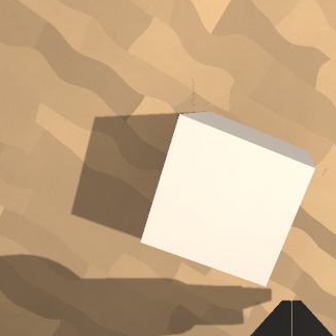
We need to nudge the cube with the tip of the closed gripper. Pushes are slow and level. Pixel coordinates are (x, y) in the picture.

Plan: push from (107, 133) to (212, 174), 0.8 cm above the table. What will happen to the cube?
It slides along with almost no turn.

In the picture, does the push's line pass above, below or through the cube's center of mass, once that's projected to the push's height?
Through it

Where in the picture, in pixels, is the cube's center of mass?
(235, 190)

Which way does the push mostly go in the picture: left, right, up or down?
right
